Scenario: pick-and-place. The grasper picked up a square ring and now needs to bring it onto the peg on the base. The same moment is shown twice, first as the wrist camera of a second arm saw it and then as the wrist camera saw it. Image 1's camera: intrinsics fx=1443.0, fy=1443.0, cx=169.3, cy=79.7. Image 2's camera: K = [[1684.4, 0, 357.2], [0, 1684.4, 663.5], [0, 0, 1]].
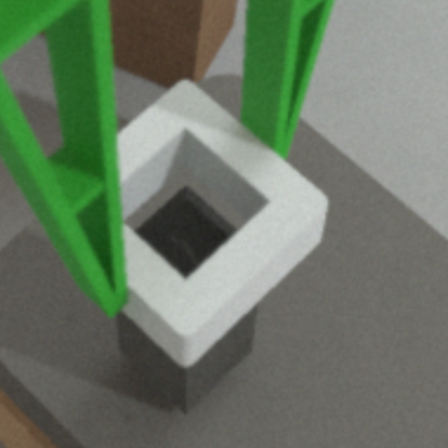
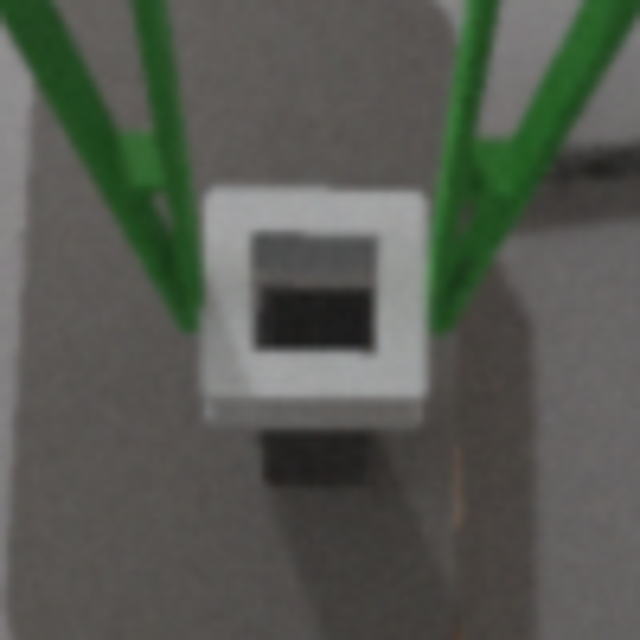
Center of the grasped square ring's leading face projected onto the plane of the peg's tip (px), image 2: (315, 335)
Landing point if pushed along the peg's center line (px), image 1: (185, 244)
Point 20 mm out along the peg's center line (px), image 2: (314, 247)
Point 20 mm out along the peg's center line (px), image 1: (187, 160)
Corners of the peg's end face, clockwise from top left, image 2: (276, 295), (355, 296), (354, 371), (274, 370)
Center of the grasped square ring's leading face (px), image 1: (185, 238)
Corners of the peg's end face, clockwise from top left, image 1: (134, 245), (186, 198), (239, 245), (186, 294)
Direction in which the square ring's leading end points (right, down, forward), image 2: [-0.02, 0.21, 0.98]
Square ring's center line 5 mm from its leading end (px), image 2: (314, 309)
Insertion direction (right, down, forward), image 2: [-0.02, 0.21, 0.98]
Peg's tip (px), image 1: (186, 245)
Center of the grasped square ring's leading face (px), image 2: (315, 329)
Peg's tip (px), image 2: (315, 333)
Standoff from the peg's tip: 1.6 mm
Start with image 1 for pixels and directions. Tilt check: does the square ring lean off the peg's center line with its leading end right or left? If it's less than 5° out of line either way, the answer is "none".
none
